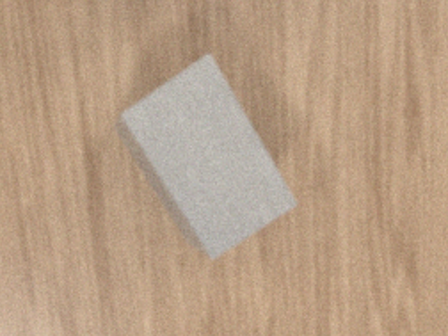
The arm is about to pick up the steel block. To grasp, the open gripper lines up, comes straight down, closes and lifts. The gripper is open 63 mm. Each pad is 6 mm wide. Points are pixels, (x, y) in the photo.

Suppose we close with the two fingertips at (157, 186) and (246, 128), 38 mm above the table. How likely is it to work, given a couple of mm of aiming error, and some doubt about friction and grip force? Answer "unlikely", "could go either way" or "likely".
could go either way
